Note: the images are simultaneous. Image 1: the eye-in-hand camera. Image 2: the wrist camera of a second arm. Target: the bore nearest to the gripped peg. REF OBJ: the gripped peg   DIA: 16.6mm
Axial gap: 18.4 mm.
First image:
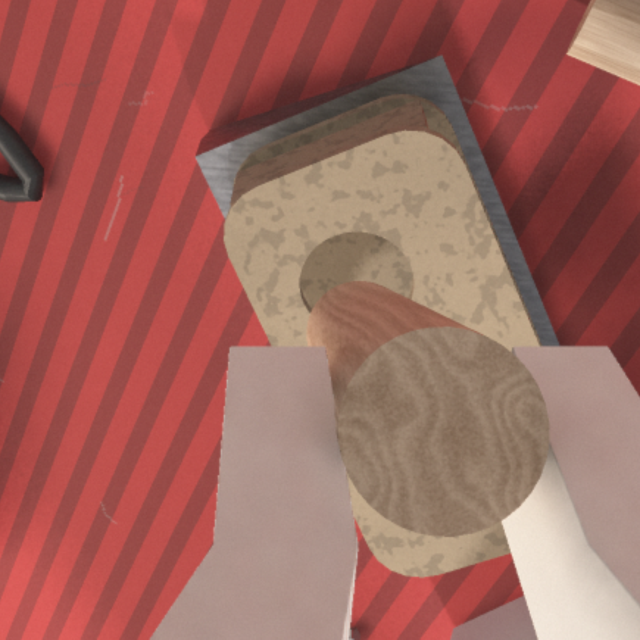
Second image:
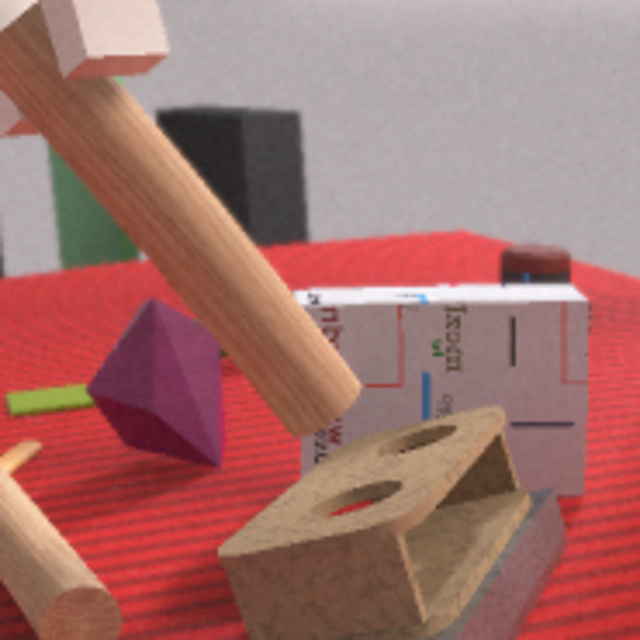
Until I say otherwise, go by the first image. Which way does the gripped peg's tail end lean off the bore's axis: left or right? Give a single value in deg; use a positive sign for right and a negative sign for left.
3.8
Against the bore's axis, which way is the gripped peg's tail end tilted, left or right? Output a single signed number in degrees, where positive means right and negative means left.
3.8
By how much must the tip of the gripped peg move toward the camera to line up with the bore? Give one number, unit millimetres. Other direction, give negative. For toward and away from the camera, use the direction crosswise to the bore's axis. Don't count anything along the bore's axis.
0.2
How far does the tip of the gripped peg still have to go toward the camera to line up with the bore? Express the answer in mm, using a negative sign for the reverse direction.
0.2
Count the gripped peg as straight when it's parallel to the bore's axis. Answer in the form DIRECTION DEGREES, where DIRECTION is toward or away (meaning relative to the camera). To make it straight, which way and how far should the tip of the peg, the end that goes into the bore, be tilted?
toward 21.6
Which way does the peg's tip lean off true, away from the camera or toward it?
Away
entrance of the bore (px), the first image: (356, 284)
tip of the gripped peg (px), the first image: (359, 334)
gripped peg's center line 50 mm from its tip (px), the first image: (391, 371)
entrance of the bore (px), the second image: (355, 498)
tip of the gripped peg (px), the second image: (325, 408)
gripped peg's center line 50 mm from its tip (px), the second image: (160, 202)
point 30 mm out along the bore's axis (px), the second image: (305, 350)
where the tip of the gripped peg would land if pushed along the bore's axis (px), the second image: (355, 498)
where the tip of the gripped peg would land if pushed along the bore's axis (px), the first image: (357, 285)
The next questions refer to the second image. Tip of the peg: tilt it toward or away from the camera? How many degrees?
Toward, 13.3°
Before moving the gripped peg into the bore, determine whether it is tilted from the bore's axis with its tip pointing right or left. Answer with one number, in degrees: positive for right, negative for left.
17.6
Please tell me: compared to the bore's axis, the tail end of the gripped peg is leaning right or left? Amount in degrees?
left, 17.6°
